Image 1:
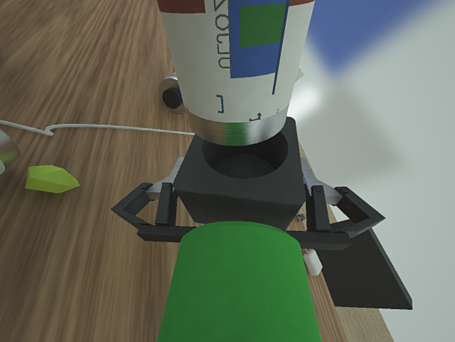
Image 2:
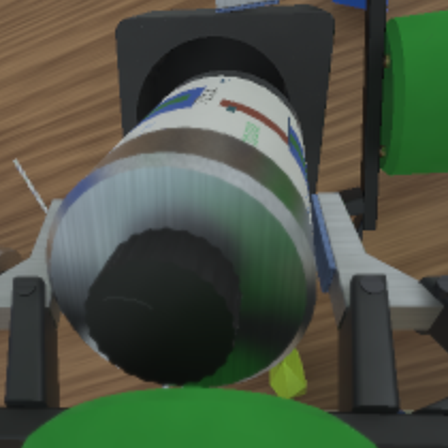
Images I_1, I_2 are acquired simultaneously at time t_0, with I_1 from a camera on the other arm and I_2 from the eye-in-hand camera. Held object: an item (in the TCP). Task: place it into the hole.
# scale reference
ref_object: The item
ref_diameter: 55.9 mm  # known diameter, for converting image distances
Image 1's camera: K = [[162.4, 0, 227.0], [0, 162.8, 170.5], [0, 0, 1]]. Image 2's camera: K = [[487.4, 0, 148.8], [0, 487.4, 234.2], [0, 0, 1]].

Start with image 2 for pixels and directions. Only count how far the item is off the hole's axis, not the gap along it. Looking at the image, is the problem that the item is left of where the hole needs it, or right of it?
It's right of it.
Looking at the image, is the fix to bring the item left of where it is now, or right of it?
The fix is to bring it left.
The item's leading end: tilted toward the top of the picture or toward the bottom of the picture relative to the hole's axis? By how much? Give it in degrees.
0 degrees
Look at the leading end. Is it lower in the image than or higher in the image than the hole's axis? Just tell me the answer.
Lower
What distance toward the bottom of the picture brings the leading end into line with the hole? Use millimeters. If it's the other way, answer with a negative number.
-4.2
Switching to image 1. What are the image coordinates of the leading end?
[236, 117]
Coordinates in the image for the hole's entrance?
[244, 143]
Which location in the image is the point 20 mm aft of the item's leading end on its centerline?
[235, 82]
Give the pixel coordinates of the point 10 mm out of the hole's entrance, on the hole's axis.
[244, 133]
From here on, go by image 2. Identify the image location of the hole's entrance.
[211, 118]
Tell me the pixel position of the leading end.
[223, 147]
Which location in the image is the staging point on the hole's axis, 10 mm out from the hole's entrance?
[209, 124]
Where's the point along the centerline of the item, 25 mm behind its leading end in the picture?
[215, 170]
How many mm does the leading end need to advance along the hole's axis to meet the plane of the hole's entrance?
26.5 mm
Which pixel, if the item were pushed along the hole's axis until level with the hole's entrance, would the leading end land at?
[227, 129]
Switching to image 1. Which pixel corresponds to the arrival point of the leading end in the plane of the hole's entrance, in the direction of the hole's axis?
[236, 149]
